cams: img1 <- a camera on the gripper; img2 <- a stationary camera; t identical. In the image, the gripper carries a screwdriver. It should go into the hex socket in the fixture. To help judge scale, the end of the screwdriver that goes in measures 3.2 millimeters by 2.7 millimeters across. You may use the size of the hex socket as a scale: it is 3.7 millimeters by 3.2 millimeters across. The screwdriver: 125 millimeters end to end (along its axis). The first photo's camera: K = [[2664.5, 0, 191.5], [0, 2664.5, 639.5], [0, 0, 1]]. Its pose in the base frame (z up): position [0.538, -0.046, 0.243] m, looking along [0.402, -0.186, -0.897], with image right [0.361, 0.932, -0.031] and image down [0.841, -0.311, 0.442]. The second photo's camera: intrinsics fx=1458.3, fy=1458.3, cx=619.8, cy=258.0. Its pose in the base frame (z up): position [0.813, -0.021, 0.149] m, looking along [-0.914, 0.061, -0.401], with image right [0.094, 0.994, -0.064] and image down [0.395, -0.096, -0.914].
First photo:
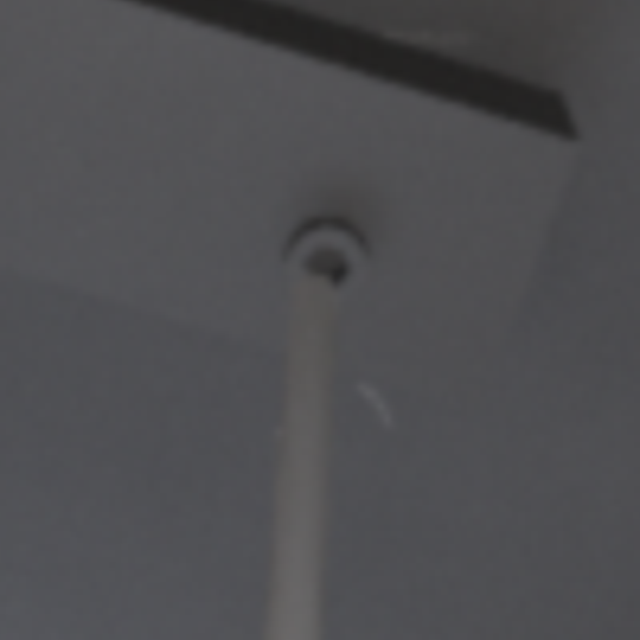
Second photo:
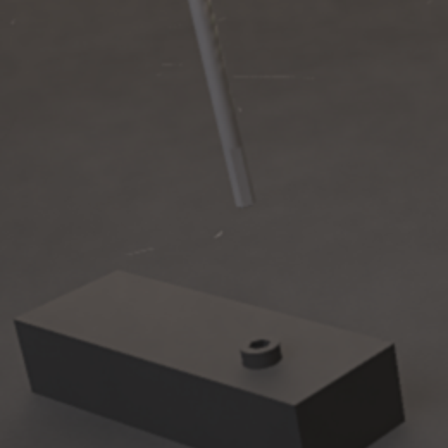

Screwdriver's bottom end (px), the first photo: (314, 291)
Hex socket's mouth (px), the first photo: (326, 267)
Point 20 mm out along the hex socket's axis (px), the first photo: (330, 357)
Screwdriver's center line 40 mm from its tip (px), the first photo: (298, 550)
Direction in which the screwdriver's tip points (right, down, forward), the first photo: [0.06, -0.47, 0.88]
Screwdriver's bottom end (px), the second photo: (246, 204)
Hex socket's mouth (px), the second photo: (259, 344)
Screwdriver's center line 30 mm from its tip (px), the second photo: (204, 20)
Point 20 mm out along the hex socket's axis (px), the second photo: (238, 229)
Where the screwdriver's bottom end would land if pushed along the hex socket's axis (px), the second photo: (268, 328)
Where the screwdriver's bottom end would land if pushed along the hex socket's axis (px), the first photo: (311, 198)

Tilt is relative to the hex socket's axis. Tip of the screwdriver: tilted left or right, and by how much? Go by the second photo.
Right by 3°

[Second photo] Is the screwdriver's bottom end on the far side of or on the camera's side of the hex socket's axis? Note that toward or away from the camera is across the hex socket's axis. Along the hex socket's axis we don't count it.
Far side

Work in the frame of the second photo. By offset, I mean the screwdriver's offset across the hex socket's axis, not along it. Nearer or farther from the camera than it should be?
farther

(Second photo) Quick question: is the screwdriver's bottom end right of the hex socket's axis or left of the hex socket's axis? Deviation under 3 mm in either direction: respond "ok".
ok

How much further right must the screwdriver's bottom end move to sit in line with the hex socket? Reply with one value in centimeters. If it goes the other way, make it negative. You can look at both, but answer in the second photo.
-0.19

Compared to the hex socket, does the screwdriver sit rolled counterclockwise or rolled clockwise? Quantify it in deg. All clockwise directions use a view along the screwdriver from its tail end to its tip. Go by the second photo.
Unclear from this view: probably between 13° clockwise and 25° counterclockwise. I'd look again from closer, or from another side.

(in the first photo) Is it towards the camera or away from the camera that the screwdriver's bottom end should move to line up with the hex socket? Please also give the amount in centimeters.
Away, 0.55 cm

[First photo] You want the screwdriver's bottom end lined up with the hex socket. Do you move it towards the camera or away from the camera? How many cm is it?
Away, 0.55 cm
